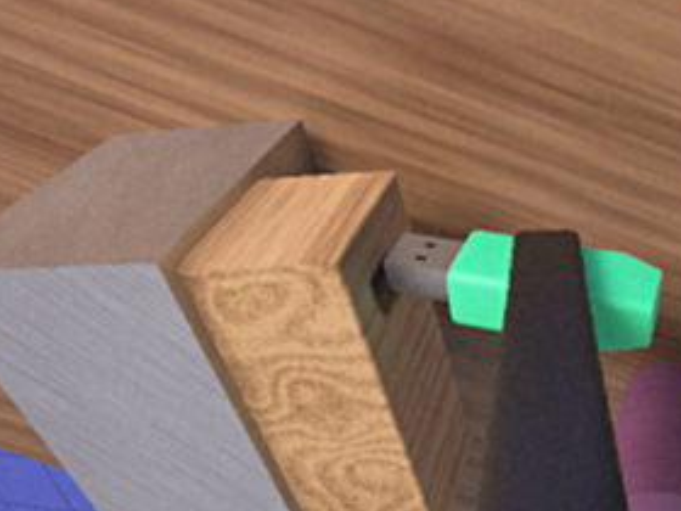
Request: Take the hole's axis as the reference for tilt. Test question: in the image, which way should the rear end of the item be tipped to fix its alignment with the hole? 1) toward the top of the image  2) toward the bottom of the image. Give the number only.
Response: 1
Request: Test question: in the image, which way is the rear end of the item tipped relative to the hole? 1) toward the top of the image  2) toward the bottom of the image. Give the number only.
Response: 2
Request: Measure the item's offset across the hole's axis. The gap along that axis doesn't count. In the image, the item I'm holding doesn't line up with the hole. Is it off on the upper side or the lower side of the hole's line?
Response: upper
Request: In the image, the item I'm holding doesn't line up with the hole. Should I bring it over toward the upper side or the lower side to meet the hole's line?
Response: lower
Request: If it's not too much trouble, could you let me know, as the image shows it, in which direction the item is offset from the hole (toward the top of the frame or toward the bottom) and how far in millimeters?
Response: Toward the top of the frame, 4 mm
